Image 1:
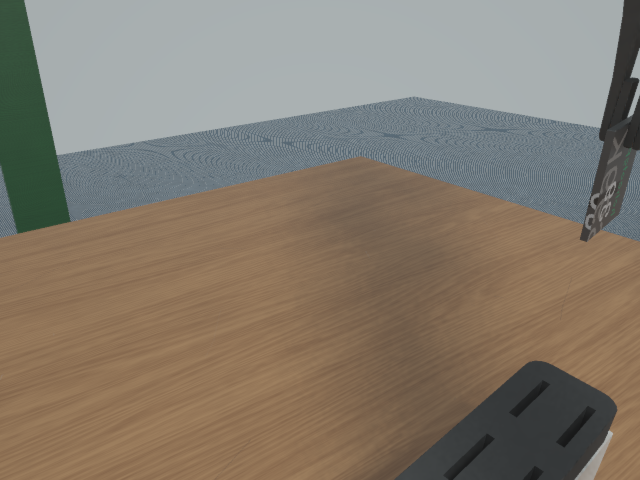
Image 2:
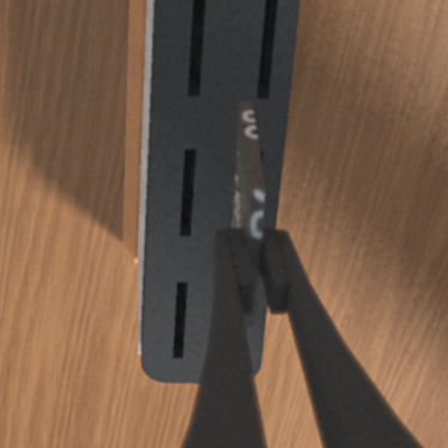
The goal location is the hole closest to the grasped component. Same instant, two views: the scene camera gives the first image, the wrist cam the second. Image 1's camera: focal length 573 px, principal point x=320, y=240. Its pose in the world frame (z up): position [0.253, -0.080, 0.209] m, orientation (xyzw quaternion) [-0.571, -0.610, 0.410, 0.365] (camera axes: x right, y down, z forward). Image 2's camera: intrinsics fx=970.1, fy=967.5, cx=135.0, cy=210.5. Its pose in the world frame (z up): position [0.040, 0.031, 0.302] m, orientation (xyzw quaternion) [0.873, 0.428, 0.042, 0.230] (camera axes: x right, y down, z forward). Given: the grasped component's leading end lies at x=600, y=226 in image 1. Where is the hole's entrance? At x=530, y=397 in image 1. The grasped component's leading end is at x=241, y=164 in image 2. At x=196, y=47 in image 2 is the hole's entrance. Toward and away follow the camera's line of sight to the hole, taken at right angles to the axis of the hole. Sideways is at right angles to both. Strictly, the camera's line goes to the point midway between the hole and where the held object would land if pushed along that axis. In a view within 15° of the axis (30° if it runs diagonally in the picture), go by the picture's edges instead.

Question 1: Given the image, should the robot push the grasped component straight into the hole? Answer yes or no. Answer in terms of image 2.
No. Swing the grasped component's back end 3° to the right and 2° nearer to the camera, pivoting on its leading end. Shift the grasped component 3.8 mm to the left and 1.0 mm nearer to the camera. Then guide it straight in.
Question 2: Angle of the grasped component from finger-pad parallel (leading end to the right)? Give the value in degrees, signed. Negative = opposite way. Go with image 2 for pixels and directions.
2
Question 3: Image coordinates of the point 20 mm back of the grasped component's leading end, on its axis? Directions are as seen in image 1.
x=617, y=162
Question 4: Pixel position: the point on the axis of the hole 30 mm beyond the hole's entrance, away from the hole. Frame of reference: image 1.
x=552, y=330
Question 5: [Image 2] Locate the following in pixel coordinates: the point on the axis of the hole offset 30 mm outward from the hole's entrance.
x=204, y=88
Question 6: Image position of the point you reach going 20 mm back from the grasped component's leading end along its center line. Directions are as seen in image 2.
x=248, y=221
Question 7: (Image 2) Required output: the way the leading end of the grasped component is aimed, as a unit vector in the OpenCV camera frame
[0.04, -0.49, 0.87]
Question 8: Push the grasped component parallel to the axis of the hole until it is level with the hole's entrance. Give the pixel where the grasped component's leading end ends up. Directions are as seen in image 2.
x=212, y=48
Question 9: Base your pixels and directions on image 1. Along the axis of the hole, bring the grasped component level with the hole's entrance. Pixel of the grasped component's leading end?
x=540, y=404
